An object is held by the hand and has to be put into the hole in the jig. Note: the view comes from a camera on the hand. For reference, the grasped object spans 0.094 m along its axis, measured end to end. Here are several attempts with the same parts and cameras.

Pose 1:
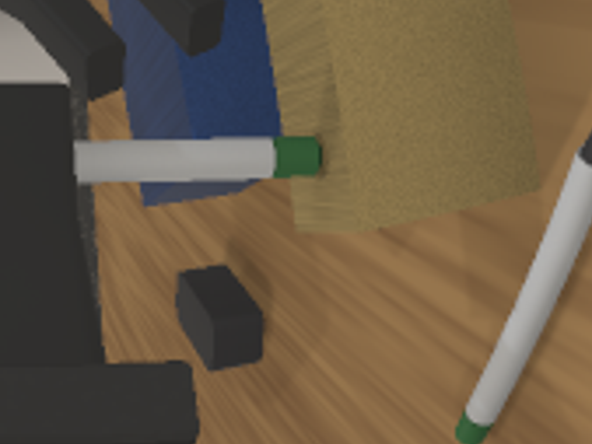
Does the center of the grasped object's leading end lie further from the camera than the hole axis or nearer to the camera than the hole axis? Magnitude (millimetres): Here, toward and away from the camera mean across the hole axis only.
nearer, 2.5 mm
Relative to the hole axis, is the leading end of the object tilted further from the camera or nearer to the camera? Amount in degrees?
nearer, 6°
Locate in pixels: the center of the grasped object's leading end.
x=317, y=155
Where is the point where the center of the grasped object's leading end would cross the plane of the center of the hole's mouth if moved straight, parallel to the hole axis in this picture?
x=322, y=155

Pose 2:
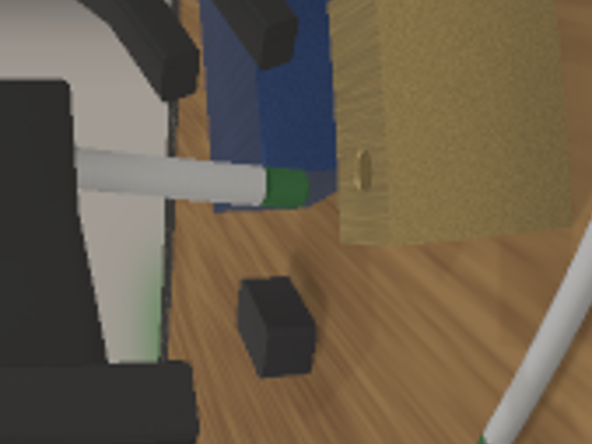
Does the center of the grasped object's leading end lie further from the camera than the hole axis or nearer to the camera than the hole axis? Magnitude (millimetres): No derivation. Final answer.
nearer, 4.7 mm
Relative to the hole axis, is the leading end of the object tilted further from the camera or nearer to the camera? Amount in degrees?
further, 7°
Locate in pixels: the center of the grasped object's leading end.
x=304, y=189
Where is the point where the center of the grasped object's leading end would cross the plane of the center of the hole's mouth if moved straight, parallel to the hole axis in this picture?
x=372, y=185

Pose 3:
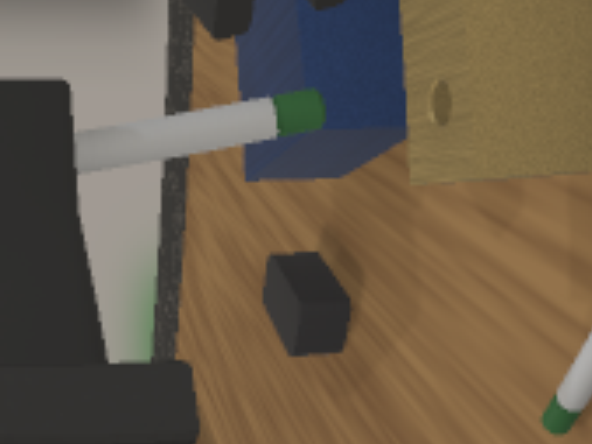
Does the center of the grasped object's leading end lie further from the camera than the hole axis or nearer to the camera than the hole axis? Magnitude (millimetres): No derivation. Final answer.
further, 1.5 mm
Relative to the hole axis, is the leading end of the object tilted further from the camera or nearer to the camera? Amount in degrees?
nearer, 5°
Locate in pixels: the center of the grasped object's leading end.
x=321, y=107
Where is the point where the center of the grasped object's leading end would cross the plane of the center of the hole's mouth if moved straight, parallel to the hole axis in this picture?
x=435, y=104

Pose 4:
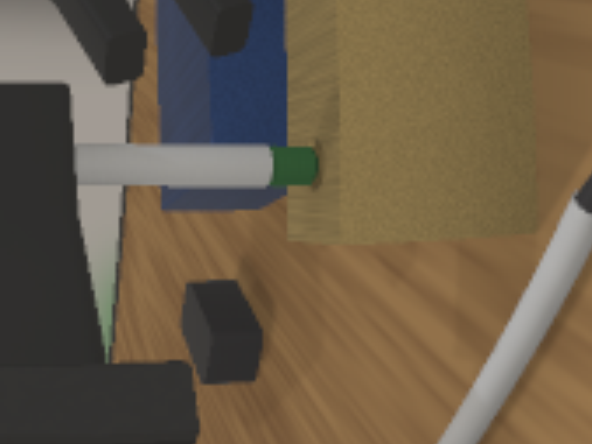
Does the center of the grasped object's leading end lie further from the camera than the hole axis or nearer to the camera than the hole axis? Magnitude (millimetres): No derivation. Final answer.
further, 0.2 mm
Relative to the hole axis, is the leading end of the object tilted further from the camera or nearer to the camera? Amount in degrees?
0°
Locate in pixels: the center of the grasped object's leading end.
x=313, y=165
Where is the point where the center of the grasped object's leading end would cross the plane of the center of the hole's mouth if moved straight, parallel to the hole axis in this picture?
x=314, y=165

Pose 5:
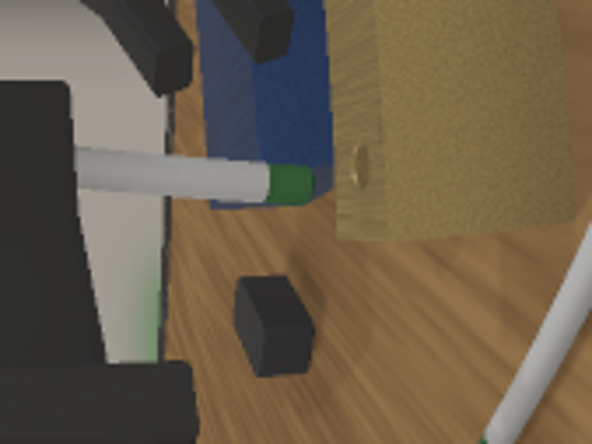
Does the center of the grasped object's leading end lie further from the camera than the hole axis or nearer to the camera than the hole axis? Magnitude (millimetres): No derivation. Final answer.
nearer, 3.6 mm
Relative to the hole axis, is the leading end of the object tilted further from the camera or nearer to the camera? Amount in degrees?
further, 4°
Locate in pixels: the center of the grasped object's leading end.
x=309, y=186
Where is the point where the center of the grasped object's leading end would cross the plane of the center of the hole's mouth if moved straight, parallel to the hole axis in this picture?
x=368, y=182

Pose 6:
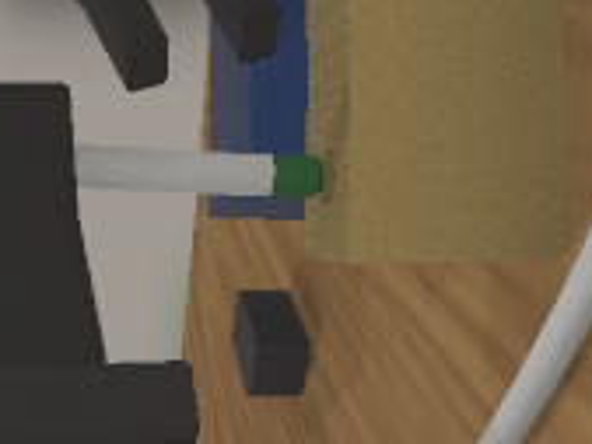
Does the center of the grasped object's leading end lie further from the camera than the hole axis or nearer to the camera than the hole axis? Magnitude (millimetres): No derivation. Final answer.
further, 2.6 mm
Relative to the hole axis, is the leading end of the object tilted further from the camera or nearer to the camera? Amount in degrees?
nearer, 1°
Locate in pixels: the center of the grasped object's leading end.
x=320, y=177
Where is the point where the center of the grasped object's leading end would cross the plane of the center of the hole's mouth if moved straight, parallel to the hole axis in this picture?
x=323, y=177

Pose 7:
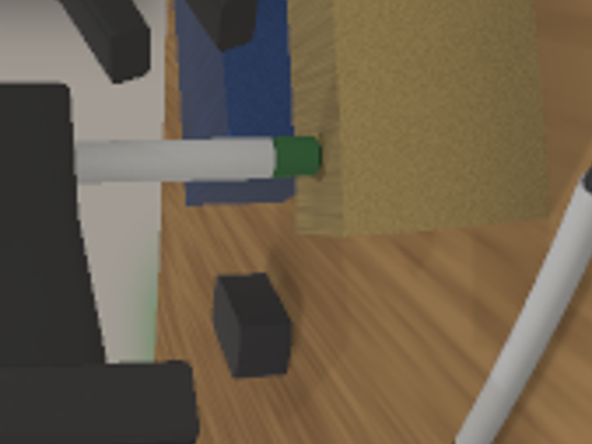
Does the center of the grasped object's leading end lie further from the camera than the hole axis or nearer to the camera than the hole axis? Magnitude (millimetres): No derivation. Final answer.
0.0 mm
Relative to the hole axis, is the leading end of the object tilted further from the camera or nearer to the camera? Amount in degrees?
0°
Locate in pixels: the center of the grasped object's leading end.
x=317, y=155
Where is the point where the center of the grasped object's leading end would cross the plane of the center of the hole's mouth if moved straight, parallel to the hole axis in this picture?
x=318, y=155

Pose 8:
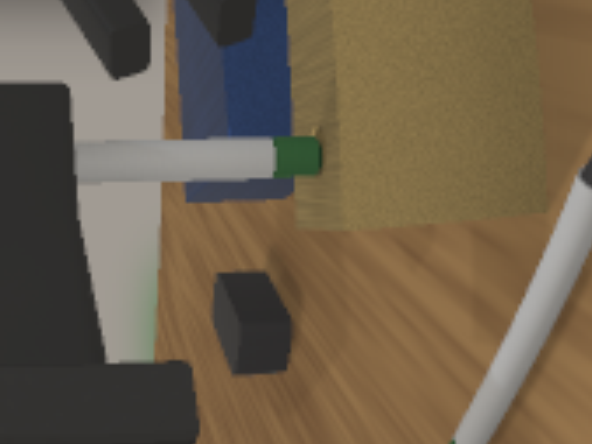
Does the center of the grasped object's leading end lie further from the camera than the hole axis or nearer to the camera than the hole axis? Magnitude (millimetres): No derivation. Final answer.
nearer, 1.0 mm
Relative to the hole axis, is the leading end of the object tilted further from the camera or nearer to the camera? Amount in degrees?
nearer, 1°
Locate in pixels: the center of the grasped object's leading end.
x=318, y=155
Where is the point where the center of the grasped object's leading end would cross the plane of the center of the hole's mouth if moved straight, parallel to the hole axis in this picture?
x=319, y=155
